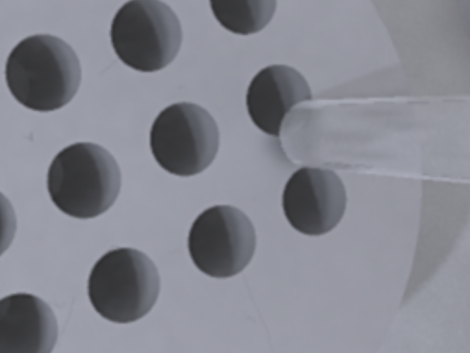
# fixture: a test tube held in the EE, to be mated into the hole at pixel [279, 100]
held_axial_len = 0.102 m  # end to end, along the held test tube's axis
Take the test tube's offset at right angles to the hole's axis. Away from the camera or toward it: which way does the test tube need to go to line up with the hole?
toward

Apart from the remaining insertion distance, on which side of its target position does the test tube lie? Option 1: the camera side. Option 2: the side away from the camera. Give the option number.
2

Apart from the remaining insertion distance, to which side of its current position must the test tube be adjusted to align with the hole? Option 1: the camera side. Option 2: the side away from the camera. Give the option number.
1

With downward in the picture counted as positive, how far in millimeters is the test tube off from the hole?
+6.7 mm

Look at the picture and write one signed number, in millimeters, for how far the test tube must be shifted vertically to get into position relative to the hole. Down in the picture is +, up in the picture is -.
-6.7 mm
